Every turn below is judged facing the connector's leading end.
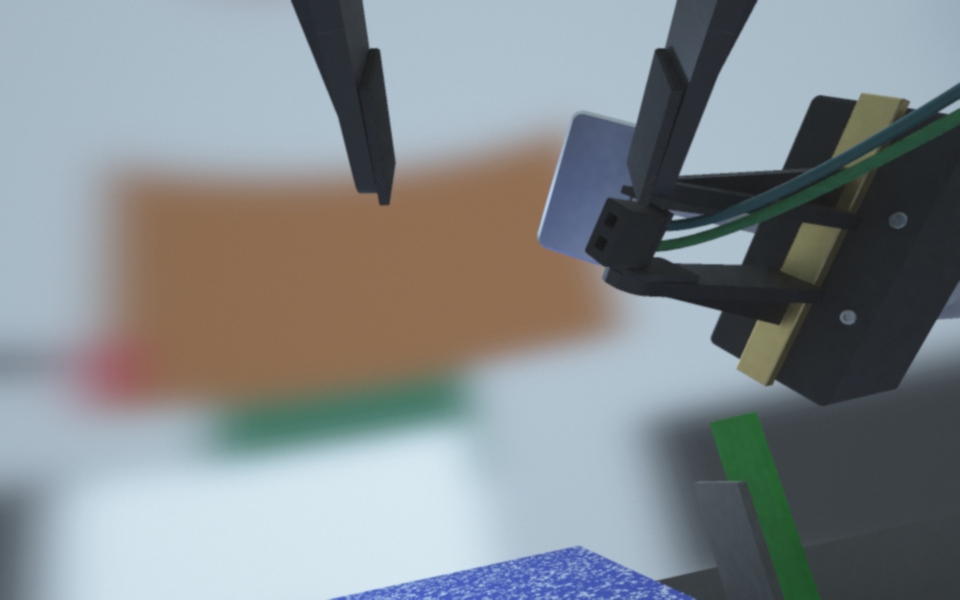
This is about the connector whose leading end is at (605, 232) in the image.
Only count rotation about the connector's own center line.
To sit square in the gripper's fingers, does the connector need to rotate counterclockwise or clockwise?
Counterclockwise

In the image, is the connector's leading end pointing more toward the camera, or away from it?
Toward

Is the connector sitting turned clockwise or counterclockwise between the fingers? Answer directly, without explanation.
Clockwise
